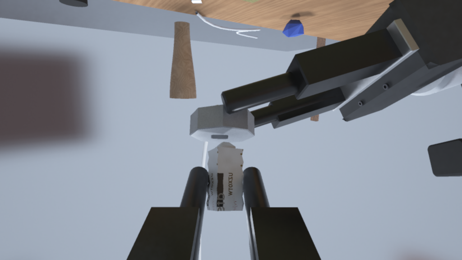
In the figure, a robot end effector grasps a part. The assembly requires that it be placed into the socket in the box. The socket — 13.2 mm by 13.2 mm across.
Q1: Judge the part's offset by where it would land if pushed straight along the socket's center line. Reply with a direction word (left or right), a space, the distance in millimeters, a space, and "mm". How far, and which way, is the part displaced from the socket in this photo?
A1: right 4.1 mm
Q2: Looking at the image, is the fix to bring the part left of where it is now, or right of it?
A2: The fix is to bring it left.
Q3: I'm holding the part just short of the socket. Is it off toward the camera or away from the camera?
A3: It's off toward the camera.
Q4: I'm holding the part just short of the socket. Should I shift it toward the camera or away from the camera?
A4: I should shift it away from the camera.
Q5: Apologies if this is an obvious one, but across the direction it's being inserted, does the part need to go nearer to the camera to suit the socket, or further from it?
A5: further
